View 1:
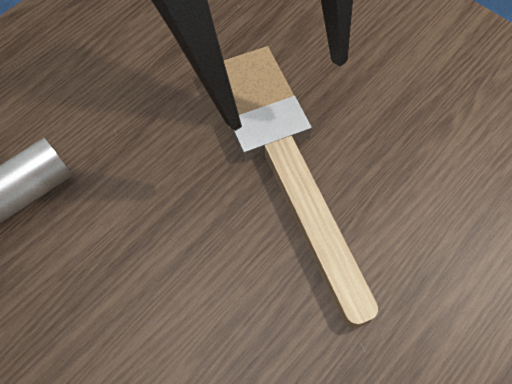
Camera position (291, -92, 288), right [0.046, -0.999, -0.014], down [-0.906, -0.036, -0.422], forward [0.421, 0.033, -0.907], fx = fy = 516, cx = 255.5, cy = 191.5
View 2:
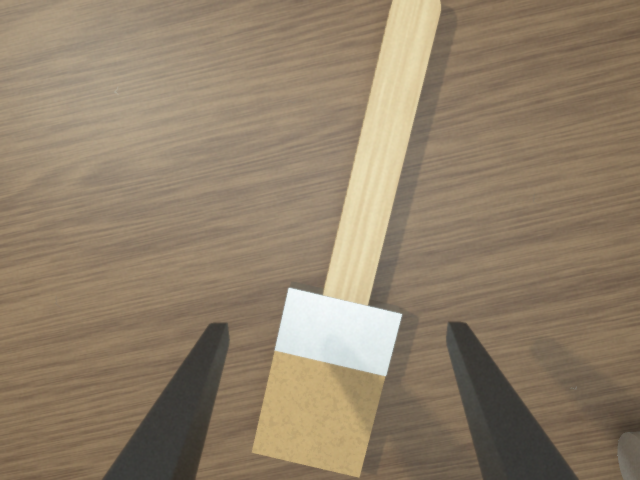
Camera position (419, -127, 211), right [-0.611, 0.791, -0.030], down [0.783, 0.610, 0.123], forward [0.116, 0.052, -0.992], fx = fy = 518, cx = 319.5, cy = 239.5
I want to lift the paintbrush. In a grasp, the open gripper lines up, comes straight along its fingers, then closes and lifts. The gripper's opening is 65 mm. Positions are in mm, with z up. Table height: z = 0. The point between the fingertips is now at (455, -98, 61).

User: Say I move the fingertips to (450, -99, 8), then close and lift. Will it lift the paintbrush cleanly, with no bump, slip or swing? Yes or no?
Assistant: Yes

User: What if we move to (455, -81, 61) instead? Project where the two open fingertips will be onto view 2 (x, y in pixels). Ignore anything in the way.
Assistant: (273, 365) and (491, 365)

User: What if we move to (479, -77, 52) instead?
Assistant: (243, 417) and (444, 418)

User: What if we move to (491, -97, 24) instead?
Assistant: (194, 377) and (366, 377)

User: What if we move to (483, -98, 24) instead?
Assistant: (204, 358) and (377, 358)

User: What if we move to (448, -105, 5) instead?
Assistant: (252, 266) and (414, 265)

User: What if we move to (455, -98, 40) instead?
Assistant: (241, 312) and (433, 311)

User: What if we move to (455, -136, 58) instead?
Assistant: (132, 253) and (346, 252)

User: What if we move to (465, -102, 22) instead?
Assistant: (226, 314) and (399, 313)
